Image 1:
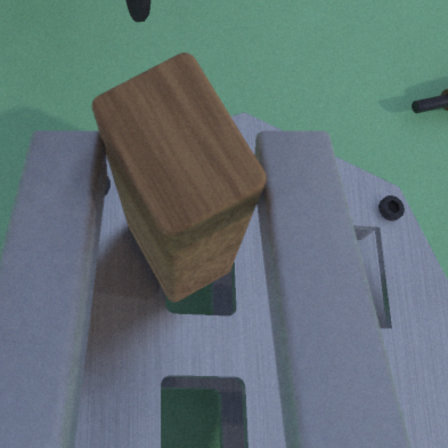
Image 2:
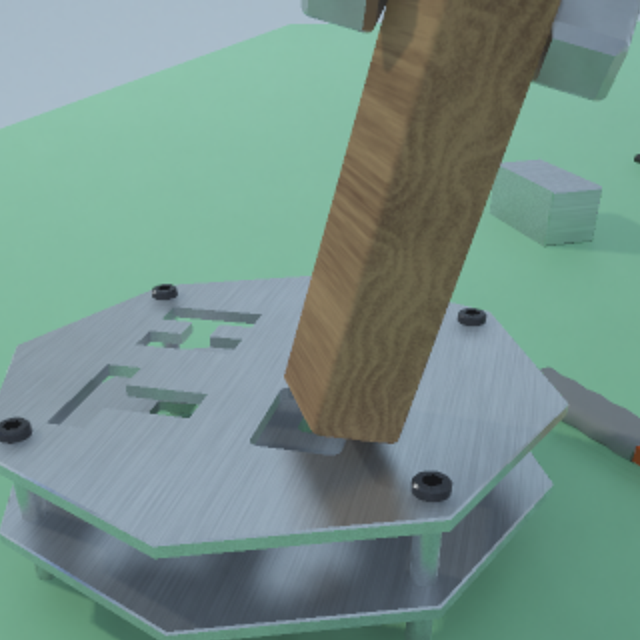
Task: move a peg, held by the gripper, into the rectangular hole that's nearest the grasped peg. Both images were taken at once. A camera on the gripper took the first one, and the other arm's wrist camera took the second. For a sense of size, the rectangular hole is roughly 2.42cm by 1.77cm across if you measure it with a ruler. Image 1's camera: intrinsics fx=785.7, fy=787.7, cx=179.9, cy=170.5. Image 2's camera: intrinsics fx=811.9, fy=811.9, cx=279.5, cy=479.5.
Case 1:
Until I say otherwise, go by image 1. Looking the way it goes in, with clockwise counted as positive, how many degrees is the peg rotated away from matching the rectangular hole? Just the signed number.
-29
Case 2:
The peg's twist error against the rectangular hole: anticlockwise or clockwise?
The twist error is anticlockwise.
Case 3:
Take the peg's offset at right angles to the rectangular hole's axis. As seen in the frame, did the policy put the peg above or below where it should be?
Above
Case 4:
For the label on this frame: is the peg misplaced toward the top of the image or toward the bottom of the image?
Top
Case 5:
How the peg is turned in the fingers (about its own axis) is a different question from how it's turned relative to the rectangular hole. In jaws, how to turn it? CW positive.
+29°
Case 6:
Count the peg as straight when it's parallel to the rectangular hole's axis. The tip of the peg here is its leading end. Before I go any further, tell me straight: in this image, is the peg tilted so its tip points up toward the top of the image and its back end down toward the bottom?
Yes
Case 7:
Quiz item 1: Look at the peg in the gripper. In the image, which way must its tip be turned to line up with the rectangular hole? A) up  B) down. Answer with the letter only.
B
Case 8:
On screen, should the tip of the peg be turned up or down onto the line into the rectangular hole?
down
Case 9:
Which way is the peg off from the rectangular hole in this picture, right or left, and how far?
Left, 6.7 mm
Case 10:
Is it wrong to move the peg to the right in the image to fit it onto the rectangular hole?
No
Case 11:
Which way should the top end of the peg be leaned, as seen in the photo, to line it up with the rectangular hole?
Right
